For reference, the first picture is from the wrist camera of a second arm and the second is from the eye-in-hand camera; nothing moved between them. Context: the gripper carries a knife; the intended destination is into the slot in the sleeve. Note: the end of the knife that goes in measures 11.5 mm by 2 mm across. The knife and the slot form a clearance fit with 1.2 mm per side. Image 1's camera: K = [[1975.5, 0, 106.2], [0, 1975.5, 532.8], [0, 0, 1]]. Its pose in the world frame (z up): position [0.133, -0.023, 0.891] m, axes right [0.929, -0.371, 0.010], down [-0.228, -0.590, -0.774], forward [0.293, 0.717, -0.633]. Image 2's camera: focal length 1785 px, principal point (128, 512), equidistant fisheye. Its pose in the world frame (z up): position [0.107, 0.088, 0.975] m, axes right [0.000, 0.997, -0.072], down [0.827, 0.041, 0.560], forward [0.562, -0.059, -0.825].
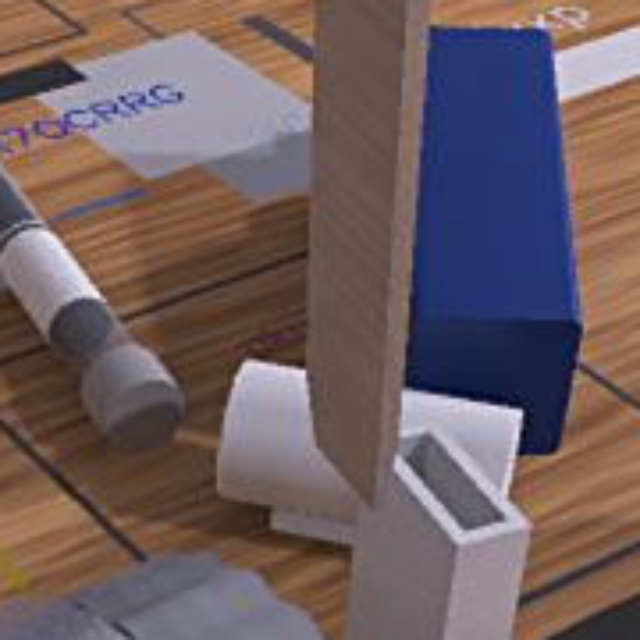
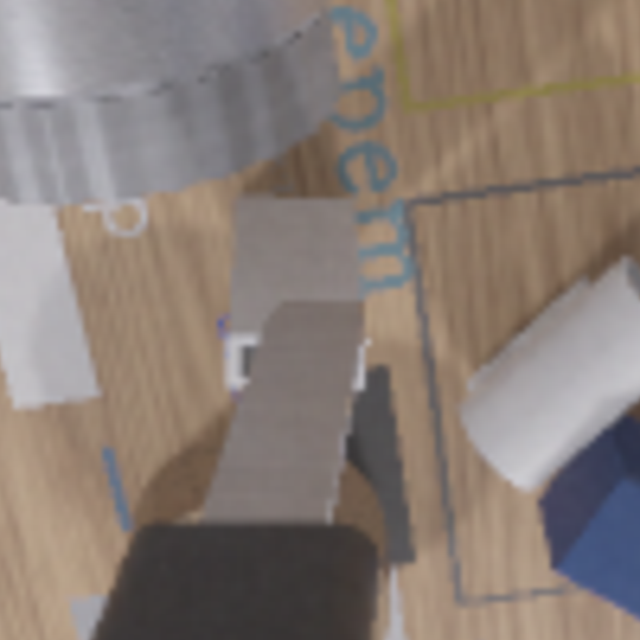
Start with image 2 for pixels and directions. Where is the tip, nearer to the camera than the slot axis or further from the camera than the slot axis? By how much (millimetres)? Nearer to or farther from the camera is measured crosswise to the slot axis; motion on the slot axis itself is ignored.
Nearer, 8 mm

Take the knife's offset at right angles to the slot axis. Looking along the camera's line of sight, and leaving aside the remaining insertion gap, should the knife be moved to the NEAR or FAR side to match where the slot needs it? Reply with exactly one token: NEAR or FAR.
FAR

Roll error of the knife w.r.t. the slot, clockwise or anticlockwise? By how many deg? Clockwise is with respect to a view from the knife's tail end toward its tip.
Anticlockwise, 6°

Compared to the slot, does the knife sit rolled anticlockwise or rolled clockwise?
Anticlockwise

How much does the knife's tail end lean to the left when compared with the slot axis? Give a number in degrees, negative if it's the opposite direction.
6

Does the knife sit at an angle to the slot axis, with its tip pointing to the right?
Yes

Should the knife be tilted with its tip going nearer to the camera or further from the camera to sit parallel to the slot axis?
Nearer

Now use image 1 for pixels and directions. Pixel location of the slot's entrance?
(446, 479)

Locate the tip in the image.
(348, 476)

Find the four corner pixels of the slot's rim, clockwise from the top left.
(387, 441), (429, 431), (509, 520), (464, 531)

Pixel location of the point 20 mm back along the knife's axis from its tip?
(356, 305)

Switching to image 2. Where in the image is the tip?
(320, 305)

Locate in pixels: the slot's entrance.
(296, 363)

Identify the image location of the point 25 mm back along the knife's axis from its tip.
(300, 385)

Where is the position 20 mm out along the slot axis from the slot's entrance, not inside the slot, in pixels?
(298, 449)

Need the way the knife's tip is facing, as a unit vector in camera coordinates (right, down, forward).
[0.19, -0.45, 0.87]

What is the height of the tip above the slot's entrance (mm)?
1 mm

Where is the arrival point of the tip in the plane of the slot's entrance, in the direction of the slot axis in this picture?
(320, 301)

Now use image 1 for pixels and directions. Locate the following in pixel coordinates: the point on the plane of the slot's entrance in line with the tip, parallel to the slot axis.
(347, 485)

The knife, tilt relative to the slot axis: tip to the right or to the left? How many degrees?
Right, 2°

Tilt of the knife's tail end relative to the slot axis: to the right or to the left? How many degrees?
Left, 2°
